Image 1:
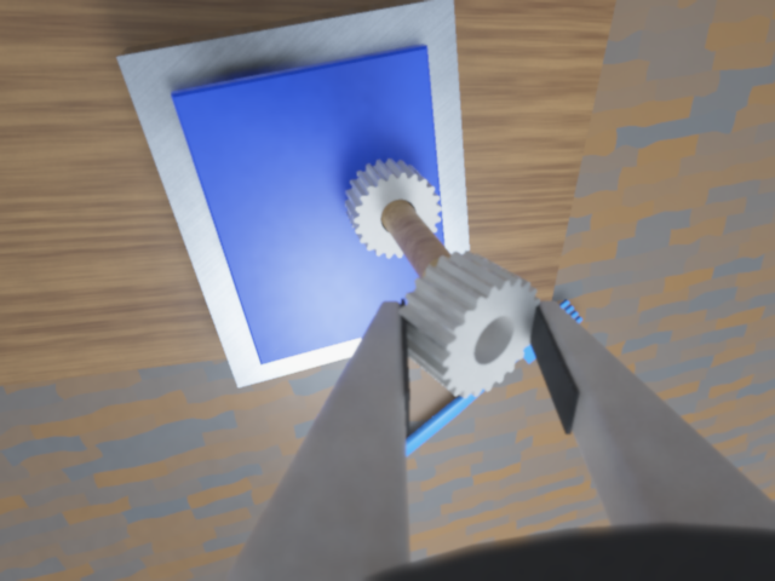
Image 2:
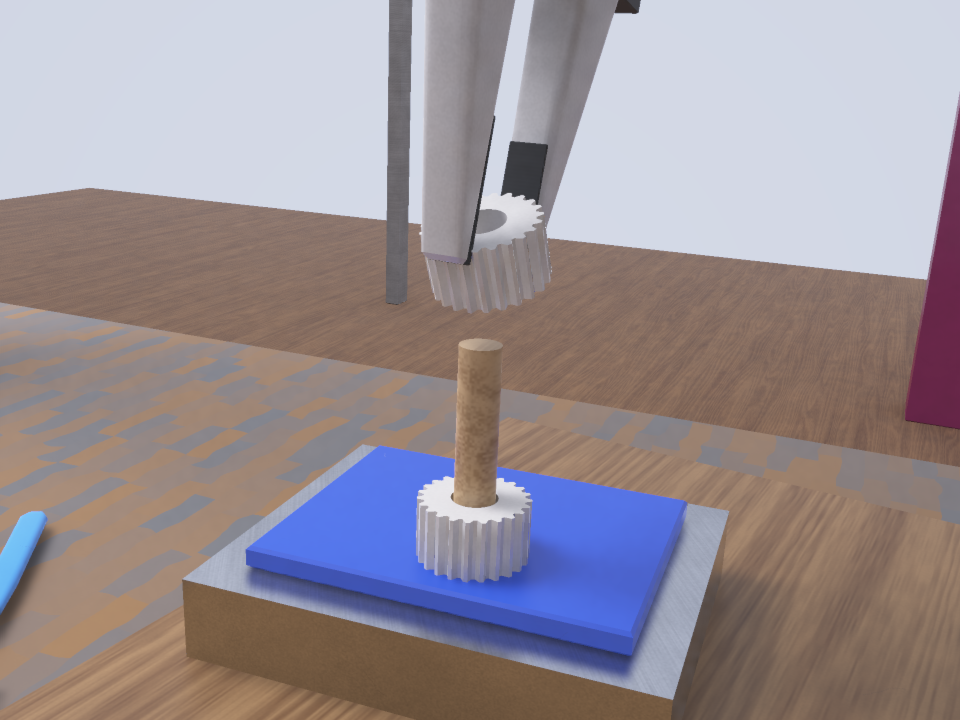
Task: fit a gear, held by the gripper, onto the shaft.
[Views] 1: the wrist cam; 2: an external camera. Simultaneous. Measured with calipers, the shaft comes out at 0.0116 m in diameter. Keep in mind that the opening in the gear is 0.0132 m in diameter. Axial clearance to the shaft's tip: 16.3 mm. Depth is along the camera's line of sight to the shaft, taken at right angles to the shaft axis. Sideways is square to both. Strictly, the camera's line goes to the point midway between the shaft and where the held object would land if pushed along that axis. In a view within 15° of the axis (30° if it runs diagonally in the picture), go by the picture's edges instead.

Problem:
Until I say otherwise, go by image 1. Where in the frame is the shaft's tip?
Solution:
(442, 275)

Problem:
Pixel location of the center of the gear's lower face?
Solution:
(445, 307)

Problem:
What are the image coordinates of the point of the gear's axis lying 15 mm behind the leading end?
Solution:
(487, 336)

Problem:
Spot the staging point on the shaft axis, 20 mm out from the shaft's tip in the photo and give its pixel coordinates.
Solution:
(469, 311)

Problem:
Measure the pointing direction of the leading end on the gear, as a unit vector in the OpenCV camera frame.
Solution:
[-0.59, -0.43, 0.68]

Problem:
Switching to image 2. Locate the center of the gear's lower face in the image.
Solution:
(491, 280)

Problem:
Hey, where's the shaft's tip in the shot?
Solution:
(480, 344)

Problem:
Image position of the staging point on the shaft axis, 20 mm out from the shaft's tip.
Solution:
(483, 269)

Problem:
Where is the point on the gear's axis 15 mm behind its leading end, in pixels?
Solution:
(482, 229)

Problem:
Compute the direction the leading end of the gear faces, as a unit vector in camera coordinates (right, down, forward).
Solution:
[0.16, 0.81, 0.56]

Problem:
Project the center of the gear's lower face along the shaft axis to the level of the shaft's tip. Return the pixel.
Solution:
(489, 340)

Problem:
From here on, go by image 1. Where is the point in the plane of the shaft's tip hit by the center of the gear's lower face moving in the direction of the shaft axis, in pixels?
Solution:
(425, 277)

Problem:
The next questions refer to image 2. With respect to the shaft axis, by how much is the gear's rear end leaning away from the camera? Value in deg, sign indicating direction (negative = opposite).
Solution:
-18

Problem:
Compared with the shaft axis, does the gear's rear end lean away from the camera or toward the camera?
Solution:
Toward

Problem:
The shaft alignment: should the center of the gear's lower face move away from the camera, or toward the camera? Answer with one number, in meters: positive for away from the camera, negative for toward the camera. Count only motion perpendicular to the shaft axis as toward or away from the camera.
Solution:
-0.0046

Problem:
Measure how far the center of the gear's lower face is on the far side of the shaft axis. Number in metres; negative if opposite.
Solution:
0.0046

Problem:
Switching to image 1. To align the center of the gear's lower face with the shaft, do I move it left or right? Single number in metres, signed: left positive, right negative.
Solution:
-0.0044

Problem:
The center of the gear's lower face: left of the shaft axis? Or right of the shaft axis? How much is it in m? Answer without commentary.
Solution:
Left, 0.0044 m

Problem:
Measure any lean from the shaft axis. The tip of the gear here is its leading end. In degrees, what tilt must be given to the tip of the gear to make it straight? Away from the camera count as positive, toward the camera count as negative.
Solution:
+13°
